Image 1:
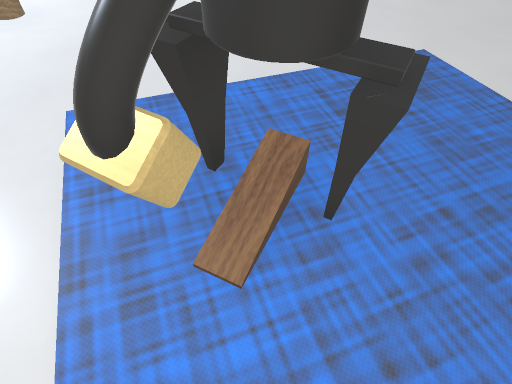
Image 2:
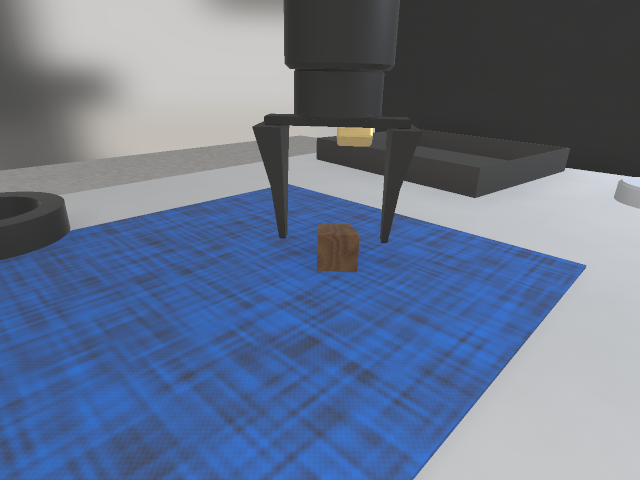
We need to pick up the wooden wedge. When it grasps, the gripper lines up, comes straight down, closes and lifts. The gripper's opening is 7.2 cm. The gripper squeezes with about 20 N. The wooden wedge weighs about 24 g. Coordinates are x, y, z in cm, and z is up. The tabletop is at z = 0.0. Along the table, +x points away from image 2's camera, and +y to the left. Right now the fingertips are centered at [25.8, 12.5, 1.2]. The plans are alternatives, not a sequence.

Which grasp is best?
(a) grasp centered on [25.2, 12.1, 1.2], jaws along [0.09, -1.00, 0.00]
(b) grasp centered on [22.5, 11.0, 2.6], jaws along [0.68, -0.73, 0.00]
(a)

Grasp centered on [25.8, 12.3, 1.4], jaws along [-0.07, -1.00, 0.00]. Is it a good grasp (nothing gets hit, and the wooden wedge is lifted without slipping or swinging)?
Yes

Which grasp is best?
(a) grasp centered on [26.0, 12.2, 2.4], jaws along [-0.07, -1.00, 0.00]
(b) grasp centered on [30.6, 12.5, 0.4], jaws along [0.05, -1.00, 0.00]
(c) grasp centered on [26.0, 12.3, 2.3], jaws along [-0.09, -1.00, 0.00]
(b)

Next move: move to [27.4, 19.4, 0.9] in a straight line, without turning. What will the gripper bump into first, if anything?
The wooden wedge

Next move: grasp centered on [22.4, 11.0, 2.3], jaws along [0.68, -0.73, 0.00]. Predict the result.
It slips out as the fingers close.

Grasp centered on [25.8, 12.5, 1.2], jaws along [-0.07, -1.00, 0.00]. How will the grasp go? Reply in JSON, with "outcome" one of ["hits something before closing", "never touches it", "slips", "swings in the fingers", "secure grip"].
{"outcome": "secure grip"}

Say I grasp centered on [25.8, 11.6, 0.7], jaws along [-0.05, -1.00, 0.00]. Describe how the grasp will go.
It's held firmly, and lifts cleanly.

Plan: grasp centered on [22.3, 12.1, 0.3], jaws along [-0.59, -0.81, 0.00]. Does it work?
No.

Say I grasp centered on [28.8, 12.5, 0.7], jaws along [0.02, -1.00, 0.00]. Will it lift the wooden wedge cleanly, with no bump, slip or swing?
Yes
